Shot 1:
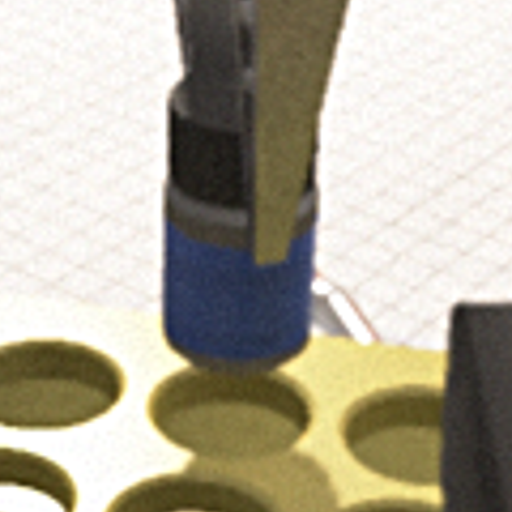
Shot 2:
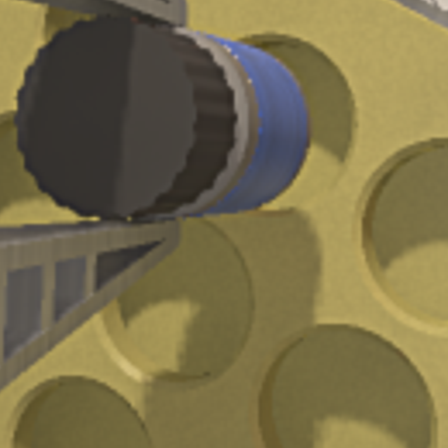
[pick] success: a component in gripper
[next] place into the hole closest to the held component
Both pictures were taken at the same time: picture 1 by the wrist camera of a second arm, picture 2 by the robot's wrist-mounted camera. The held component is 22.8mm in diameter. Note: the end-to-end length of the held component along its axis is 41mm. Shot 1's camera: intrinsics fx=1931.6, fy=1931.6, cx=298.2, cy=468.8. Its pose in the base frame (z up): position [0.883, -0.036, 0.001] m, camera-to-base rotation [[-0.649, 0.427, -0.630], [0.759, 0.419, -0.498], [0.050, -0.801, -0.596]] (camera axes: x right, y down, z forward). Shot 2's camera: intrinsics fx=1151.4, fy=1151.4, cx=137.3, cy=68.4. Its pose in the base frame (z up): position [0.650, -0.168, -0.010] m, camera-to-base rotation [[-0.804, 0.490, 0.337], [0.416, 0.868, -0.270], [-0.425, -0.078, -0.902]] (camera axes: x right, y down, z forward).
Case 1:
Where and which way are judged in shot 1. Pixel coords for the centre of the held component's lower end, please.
(235, 342)
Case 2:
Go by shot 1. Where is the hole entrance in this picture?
(231, 408)
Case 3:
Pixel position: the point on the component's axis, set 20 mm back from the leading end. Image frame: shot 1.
(240, 227)
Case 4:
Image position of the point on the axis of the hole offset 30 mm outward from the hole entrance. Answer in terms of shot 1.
(237, 241)
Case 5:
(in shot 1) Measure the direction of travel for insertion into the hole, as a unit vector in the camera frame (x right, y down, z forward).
[-0.05, 0.80, 0.60]
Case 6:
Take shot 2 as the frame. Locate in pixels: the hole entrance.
(266, 124)
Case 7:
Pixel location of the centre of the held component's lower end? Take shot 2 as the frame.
(235, 128)
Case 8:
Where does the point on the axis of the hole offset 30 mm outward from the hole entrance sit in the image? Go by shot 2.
(188, 116)
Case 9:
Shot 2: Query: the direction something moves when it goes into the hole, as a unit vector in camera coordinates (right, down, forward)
[0.42, 0.08, 0.90]
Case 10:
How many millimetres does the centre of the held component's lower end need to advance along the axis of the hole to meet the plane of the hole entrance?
12.9 mm
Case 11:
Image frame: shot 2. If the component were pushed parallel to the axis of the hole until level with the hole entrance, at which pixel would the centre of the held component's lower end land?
(266, 131)
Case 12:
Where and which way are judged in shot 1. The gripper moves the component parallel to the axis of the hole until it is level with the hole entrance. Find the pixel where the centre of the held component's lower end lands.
(233, 411)
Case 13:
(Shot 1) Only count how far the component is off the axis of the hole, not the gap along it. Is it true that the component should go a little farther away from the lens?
Yes
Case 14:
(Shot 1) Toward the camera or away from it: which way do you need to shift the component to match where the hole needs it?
Away
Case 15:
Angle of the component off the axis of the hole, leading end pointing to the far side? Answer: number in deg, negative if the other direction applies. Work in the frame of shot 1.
0
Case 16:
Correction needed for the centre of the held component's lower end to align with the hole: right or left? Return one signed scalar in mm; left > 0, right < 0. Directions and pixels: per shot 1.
0.3
